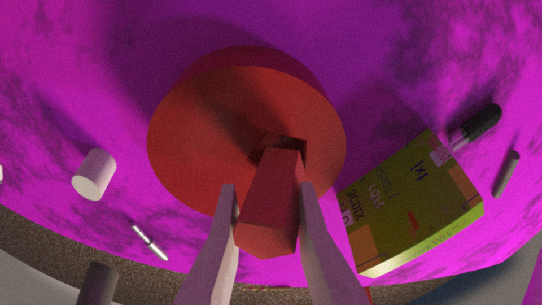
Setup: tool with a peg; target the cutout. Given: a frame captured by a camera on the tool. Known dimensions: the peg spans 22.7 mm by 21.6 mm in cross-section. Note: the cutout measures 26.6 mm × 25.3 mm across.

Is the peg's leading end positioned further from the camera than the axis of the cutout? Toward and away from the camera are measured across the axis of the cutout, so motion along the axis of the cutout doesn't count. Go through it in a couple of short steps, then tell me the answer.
Tip at x=282, y=165, cutout at x=278, y=157
Gap along the axis ≈ 2.7 mm
Pushed straight in, it lands at x=281, y=161
Its miss has a component of 4.9 px further from the camera
Scale that way ≈ 1.66 px/mm
Offset = 4.9 / 1.66 = 3.0 mm
Answer: yes
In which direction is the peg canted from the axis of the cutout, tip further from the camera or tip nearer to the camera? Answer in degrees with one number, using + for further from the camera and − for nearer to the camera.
8
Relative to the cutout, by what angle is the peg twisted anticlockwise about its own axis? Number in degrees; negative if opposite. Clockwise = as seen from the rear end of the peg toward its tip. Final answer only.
15
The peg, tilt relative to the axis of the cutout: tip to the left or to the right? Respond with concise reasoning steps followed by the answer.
Tip at x=282, y=165
30 mm back along its center line: x=268, y=216
If it were straight, that would be at x=288, y=222
The difference has a component of 19.6 px to the left
At about 2.81 px/mm, that's 19.6 / 2.81 = 7.0 mm
Its rear end leans asin(7.0 / 30) = 13° that way, so its tip points to the right
Answer: right
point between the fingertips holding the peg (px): x=267, y=202
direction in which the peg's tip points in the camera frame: [0.20, -0.55, 0.81]
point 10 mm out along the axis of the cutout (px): x=280, y=173
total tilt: 15°
